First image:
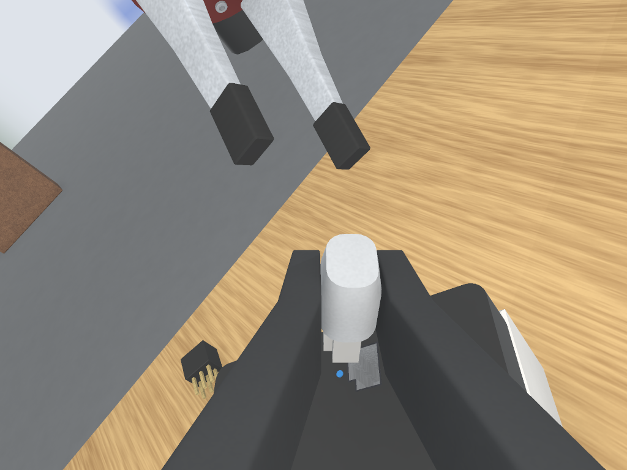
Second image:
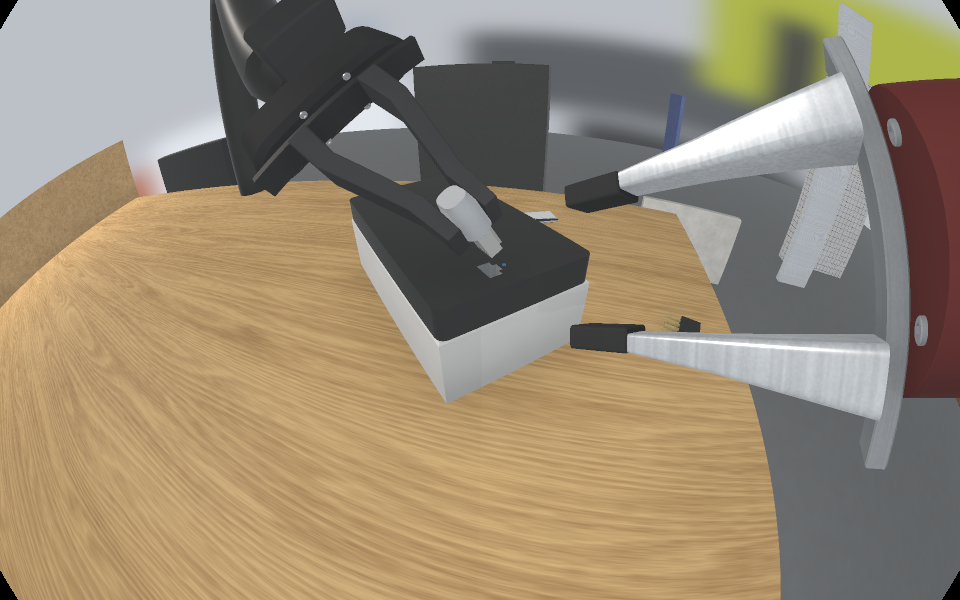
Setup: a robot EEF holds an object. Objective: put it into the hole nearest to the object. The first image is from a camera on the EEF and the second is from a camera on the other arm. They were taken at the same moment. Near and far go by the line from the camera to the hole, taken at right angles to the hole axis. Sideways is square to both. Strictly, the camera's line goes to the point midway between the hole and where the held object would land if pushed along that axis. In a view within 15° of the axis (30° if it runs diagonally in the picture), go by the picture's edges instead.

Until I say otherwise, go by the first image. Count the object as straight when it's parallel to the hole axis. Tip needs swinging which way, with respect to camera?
Toward the camera.
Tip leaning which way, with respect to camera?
Away from the camera.
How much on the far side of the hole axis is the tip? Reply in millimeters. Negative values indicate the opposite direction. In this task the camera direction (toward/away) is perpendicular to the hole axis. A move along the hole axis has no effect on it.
0.7
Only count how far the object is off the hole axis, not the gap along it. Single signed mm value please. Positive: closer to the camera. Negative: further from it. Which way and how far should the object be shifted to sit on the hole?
0.7
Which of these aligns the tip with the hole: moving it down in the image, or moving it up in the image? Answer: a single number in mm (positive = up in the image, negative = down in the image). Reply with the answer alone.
-0.9
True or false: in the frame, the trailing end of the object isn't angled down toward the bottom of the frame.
True
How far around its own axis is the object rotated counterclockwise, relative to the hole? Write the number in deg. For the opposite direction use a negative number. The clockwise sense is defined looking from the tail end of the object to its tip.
0
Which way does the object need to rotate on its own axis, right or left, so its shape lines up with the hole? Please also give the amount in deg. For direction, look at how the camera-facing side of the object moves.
0 degrees
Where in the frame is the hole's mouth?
(366, 366)
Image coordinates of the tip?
(344, 342)
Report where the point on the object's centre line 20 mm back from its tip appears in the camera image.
(348, 298)
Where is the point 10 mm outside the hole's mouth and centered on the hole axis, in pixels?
(348, 351)
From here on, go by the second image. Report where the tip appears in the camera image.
(490, 248)
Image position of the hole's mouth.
(489, 270)
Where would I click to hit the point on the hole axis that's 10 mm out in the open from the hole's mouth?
(489, 251)
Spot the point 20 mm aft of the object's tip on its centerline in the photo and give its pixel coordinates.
(468, 220)
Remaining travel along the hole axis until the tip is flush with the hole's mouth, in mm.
12.6 mm
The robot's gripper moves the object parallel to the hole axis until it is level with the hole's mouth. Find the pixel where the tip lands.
(490, 271)
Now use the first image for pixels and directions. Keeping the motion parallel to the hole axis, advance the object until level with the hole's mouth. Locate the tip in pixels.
(367, 362)
